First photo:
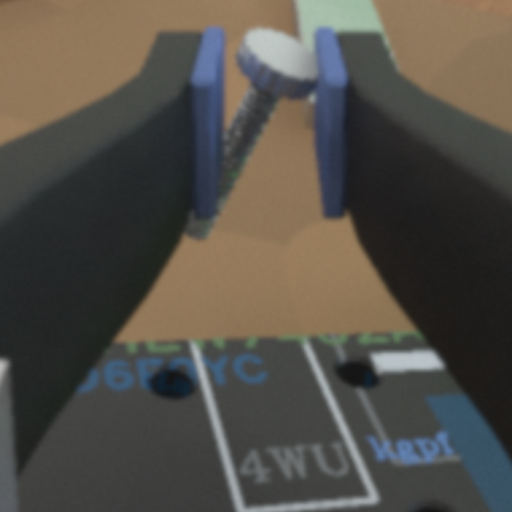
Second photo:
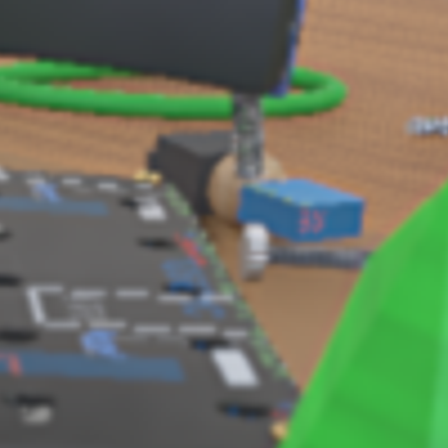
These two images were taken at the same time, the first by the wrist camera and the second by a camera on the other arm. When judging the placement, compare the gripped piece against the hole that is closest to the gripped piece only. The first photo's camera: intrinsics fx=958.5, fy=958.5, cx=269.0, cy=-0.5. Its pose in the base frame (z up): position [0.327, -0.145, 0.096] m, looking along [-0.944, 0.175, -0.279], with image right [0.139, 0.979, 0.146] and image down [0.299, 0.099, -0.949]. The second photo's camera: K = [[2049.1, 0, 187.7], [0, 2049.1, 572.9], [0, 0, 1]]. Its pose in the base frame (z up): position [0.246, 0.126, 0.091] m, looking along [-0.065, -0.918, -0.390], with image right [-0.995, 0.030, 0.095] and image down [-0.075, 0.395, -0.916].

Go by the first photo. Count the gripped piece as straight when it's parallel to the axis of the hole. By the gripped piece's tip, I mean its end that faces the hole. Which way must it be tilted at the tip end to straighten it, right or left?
right
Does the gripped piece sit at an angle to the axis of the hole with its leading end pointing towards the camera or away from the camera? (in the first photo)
away
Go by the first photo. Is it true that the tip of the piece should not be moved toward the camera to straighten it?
No
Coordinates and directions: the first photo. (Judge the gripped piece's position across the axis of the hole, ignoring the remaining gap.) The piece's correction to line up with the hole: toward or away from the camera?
Toward
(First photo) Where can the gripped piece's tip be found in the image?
[193, 229]
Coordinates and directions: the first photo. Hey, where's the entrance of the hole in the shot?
[172, 380]
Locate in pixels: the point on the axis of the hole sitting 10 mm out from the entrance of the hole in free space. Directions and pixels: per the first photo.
[182, 307]
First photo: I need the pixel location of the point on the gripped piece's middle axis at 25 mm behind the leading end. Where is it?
[280, 62]
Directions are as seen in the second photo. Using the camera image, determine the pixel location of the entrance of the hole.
[181, 289]
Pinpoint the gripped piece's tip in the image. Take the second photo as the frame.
[250, 174]
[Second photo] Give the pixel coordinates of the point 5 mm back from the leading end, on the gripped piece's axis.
[248, 137]
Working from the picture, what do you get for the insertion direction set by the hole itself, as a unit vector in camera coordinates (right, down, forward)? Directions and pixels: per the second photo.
[-0.09, 0.92, 0.39]
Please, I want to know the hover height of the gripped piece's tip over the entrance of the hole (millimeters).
15.9 mm
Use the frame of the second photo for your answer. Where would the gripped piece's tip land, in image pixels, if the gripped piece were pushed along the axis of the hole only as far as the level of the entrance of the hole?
[237, 296]
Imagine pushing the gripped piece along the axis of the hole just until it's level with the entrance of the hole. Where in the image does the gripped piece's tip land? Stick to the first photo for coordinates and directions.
[177, 342]
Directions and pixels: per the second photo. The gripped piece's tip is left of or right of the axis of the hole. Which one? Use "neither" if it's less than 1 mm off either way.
right
